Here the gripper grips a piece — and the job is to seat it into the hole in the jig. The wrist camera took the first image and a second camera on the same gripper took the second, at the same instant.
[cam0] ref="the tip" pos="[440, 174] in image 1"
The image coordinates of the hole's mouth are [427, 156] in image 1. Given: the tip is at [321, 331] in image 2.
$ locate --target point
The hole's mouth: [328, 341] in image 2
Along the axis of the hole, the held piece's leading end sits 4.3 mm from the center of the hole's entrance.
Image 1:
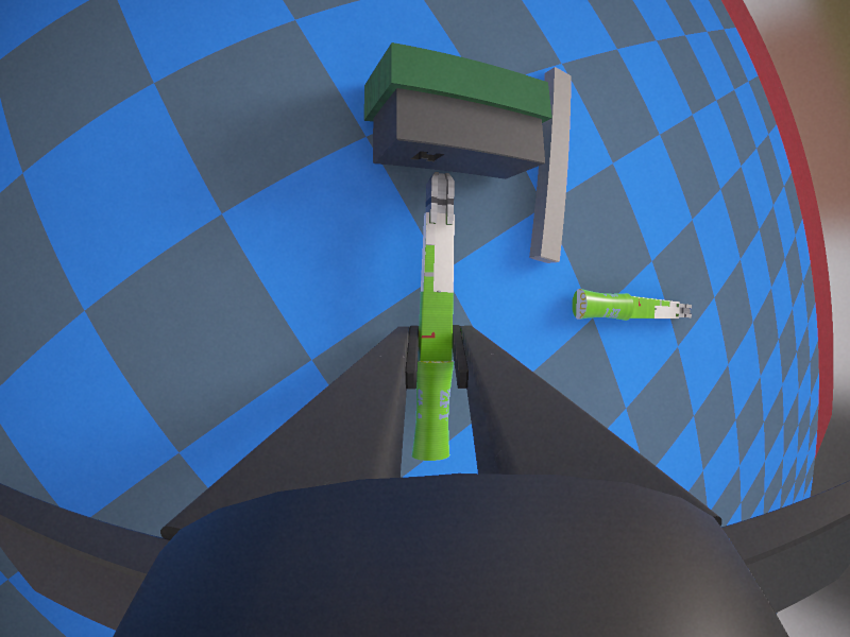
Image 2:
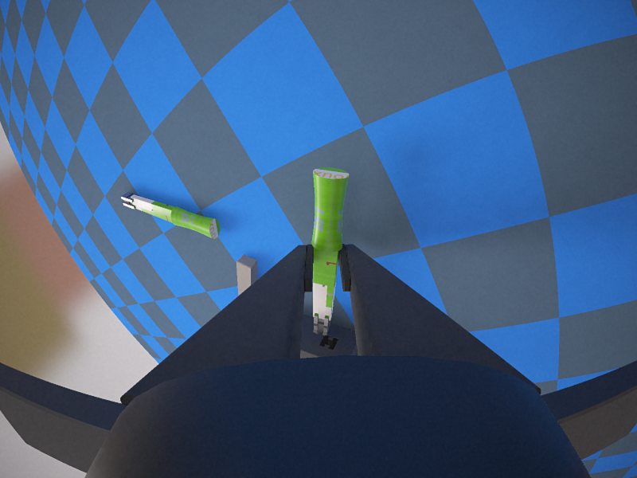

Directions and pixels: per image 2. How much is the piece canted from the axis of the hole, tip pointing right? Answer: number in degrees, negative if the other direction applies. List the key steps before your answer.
Tip at [321, 331]
50 mm back along its center line: [326, 245]
If it were straight, that would be at [320, 243]
The difference has a component of 6.8 px right
At about 2.9 px/mm, that's 6.8 / 2.9 = 2.3 mm
Its back end leans asin(2.3 / 50) = 3° that way, so its tip points left
=> -3
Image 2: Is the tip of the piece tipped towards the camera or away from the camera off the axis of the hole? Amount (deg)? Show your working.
If it were straight, the piece would be seen about 37° from end-on
It's seen about 36° from end-on
Its back end leans 37 - 36 = 1° towards the camera, so its tip points away from the camera
=> 1° away
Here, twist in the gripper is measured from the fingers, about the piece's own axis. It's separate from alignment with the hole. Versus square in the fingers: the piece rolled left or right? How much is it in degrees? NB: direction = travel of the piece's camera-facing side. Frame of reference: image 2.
15° left
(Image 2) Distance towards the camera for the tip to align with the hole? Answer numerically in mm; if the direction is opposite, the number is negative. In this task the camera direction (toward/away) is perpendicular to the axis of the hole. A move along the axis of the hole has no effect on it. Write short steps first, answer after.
Image 2: tip at [321, 331], hole at [328, 341]
Image 1: tip at [440, 174], hole at [427, 156]
Let g be the gap along the axis, d the offset away from image 2's camera, and s the offset to the right in image 2
s ≈ -3.4 mm
In image 2 it looks 4.7 mm out along the axis: 0.57 g + 0.82 d + 0.02 s = 4.7
In image 1 it looks 5.0 mm out along the axis: 0.95 g + 0.32 d = 5.0
Solving: g = 4.3 mm, d = 2.8 mm
=> 2.8
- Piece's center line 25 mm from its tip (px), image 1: [437, 265]
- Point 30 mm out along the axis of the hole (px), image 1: [429, 267]
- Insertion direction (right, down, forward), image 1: [-0.02, -1.00, -0.07]
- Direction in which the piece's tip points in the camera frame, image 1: [0.03, -1.00, -0.05]
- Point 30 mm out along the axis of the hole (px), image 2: [329, 297]
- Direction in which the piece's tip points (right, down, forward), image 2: [-0.02, 0.79, 0.62]
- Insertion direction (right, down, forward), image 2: [0.02, 0.80, 0.60]
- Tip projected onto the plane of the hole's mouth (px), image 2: [321, 336]
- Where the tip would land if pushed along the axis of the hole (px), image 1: [439, 159]
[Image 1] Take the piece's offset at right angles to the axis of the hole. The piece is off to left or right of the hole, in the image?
Right
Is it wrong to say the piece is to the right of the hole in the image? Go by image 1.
No
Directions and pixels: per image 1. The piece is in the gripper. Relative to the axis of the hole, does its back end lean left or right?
Left
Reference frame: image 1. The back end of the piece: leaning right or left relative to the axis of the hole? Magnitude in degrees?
3° left
